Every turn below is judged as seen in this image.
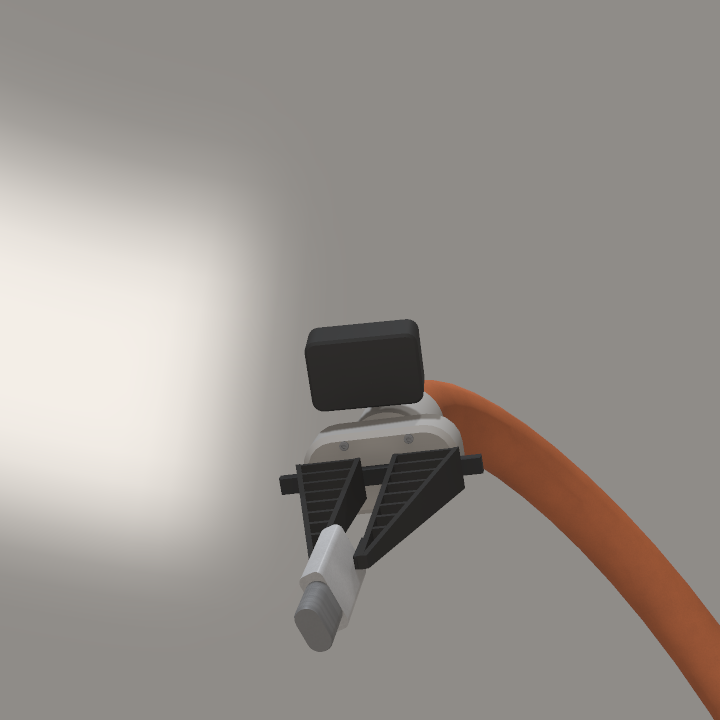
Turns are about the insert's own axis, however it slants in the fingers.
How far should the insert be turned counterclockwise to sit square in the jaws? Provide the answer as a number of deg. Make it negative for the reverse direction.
-20
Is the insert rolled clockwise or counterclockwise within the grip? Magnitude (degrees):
20 deg counterclockwise
